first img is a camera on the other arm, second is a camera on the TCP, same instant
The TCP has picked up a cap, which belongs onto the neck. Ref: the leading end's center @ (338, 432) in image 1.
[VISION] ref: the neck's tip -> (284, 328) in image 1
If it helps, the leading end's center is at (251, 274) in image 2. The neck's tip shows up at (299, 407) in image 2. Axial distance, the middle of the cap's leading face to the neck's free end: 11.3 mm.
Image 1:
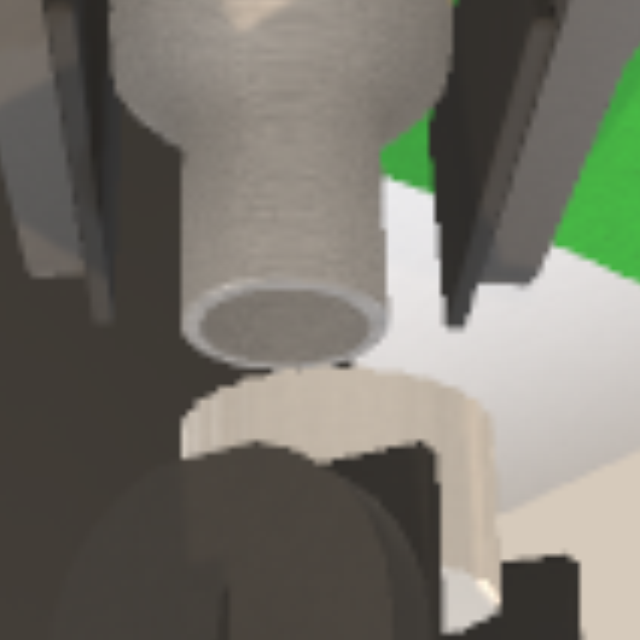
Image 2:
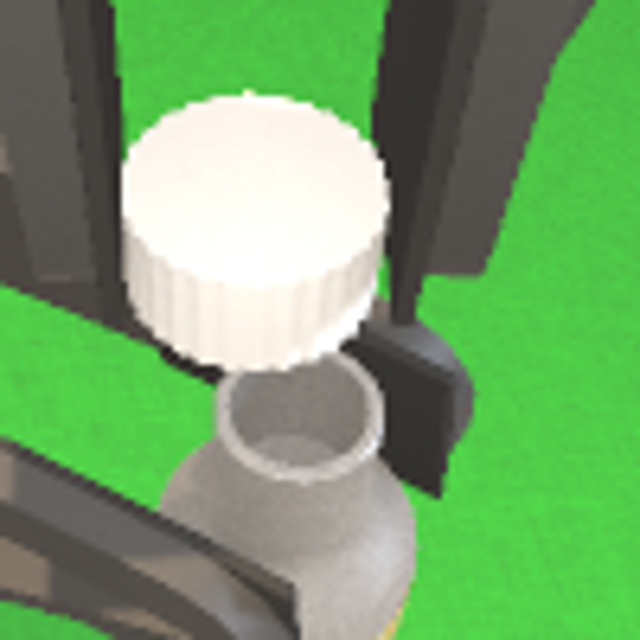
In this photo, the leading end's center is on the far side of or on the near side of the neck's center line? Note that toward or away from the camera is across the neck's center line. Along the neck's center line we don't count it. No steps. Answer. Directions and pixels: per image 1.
Near side
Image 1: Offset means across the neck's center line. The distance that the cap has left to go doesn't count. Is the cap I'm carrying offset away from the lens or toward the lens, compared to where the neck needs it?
It's offset toward the lens.
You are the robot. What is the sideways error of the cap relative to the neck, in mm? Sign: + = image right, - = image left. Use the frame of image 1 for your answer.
+3.4 mm
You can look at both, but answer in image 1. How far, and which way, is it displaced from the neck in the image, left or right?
3.4 mm right
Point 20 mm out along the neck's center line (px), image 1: (287, 590)
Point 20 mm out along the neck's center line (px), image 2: (313, 273)
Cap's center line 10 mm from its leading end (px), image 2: (253, 198)
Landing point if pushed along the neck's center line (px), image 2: (248, 347)
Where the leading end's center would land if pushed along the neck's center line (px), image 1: (334, 282)
